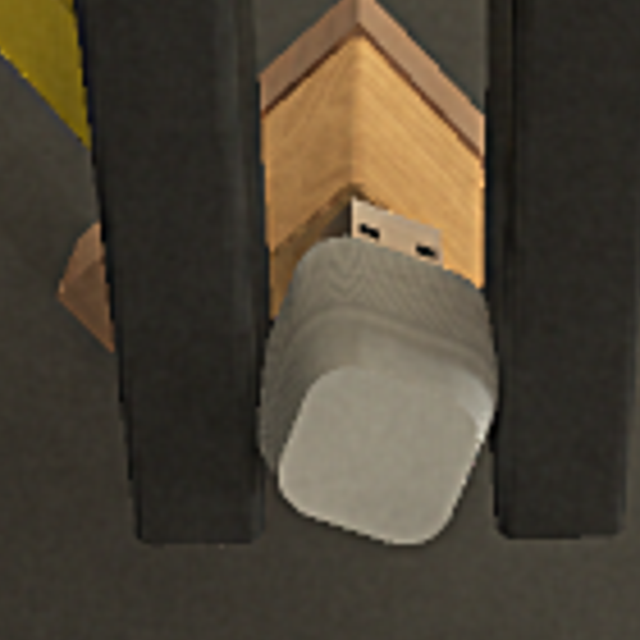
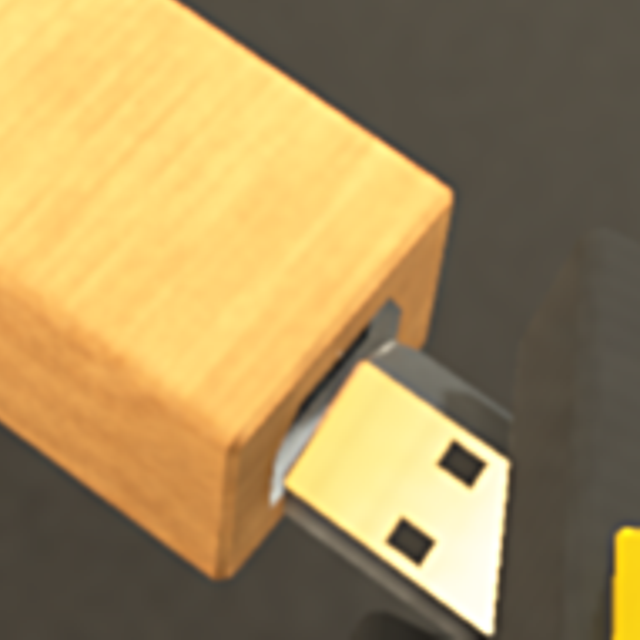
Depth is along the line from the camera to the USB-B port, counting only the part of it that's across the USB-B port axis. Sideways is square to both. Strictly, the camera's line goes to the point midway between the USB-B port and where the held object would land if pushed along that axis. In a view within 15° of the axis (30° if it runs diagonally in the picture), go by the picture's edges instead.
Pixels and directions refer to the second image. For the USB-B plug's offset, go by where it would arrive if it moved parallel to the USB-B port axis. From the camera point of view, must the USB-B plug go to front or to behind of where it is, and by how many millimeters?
To behind, 5.3 mm

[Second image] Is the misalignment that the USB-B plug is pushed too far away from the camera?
No

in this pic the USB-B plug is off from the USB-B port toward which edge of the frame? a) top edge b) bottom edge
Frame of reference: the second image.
b

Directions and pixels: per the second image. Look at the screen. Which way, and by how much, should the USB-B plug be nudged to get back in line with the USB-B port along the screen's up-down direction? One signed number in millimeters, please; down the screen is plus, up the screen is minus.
-1.0 mm
